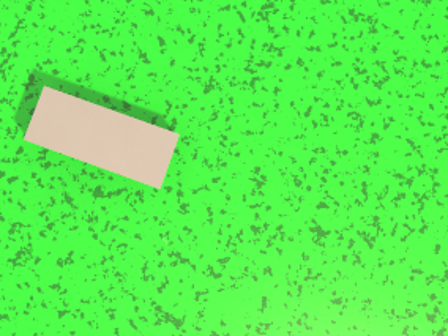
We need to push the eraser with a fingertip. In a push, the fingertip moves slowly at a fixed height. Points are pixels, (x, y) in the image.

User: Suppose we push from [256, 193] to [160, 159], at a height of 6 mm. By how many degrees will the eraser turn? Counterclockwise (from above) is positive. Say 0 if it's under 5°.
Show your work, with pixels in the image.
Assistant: In the image, it goes mostly left.
The center of mass is at [102, 138].
The push's line passes through the center of mass.
Pushing left, through the center of mass, slides it with almost no turn.
Answer: 0
